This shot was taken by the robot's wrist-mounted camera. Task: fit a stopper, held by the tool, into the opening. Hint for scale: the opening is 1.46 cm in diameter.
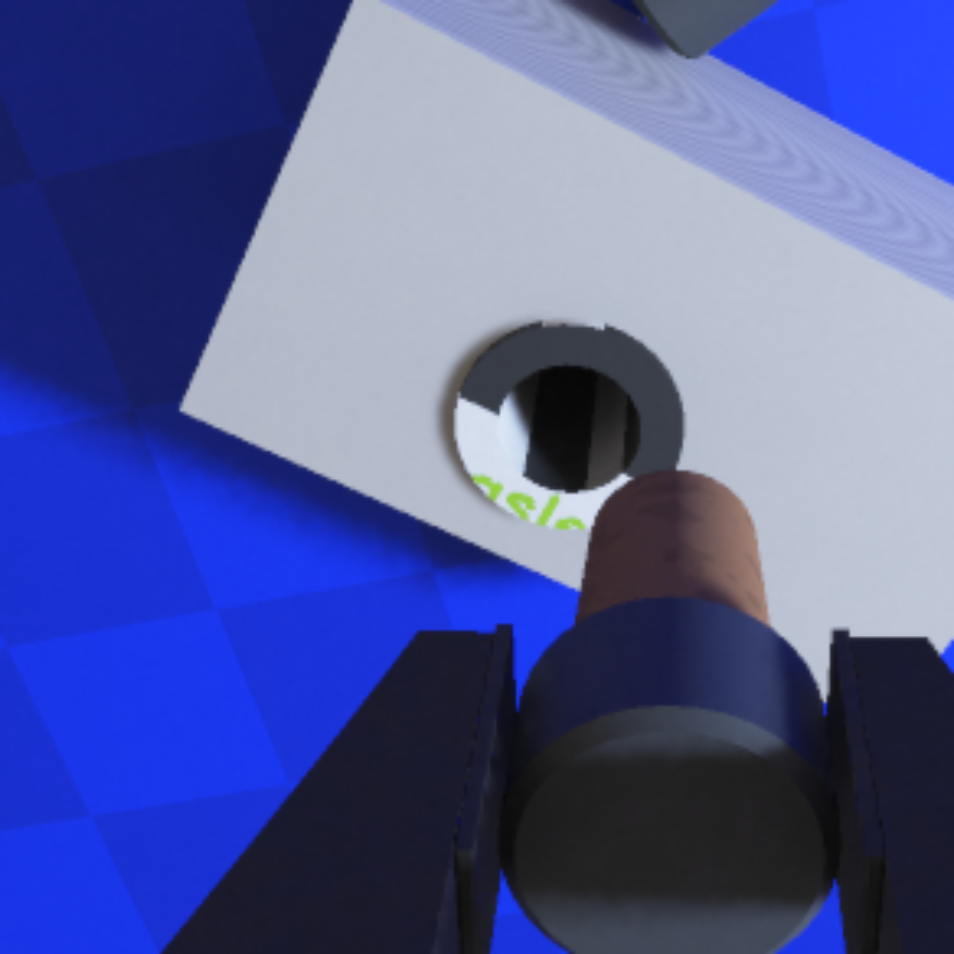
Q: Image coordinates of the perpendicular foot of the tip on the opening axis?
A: (537, 686)

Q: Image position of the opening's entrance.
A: (569, 430)

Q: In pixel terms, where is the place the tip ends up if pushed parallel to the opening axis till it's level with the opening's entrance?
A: (676, 309)

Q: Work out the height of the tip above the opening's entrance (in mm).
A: 45

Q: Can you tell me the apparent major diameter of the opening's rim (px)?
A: 143

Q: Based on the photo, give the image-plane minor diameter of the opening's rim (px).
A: 127

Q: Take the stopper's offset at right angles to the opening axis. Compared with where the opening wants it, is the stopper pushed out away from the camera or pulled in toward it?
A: Pulled in

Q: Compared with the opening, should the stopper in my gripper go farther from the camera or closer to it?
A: It should go farther from the camera.

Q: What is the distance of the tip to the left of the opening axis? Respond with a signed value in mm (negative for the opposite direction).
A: -10

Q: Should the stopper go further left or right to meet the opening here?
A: left

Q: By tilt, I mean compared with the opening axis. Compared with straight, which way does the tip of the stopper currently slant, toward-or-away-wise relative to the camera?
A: Away from the camera

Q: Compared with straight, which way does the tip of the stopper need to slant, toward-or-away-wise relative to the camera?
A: Toward the camera

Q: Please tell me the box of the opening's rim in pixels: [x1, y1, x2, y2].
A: [498, 365, 640, 492]

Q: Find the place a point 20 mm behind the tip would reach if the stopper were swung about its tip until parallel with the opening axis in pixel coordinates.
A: (671, 701)

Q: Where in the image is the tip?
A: (673, 545)

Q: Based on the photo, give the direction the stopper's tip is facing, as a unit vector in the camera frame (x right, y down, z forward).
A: [0.03, -0.48, 0.87]

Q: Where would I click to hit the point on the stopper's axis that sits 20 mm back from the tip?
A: (671, 687)

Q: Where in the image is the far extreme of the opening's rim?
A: (565, 492)

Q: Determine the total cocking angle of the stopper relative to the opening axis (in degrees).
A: 3.0
